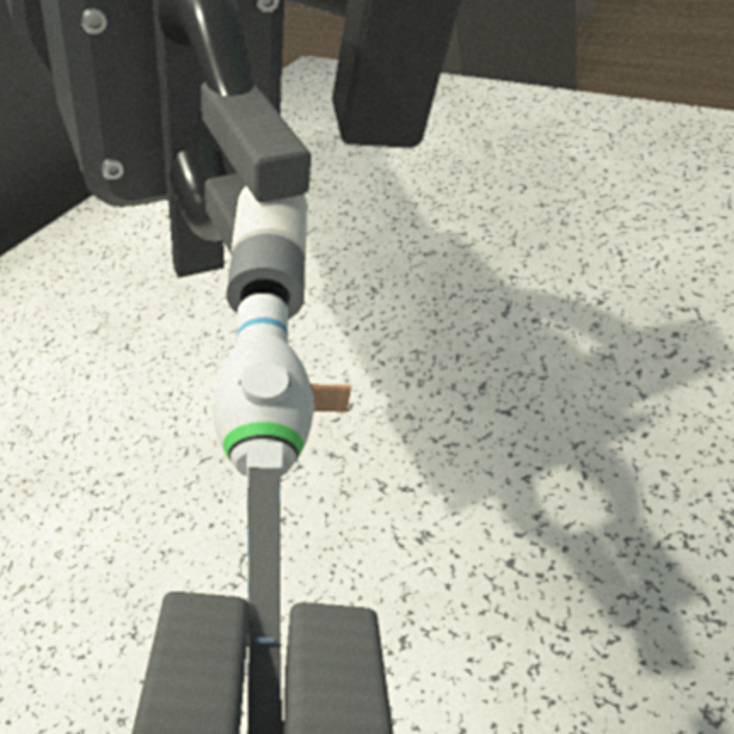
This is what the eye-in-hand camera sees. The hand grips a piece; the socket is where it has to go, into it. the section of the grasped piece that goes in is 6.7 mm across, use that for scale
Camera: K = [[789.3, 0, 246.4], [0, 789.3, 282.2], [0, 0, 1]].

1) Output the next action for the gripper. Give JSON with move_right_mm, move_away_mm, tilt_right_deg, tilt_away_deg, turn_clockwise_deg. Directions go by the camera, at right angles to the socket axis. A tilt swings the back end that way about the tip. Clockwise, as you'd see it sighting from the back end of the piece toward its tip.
{"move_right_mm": 0.1, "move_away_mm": 7.6, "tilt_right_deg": -4, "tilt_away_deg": -1, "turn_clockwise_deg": 0}
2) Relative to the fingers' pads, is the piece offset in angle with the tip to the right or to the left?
Left
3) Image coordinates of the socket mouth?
[265, 297]
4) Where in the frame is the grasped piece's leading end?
[262, 311]
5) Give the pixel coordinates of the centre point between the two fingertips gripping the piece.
[267, 636]
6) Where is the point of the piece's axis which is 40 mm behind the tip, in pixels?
[263, 604]
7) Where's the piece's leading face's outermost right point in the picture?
[287, 312]
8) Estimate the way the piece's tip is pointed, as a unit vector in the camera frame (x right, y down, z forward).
[0.01, -0.70, 0.72]
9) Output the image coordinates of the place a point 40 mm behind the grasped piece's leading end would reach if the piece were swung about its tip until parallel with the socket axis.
[237, 598]
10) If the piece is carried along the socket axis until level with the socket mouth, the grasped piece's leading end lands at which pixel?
[267, 259]
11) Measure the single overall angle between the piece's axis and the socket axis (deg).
4°
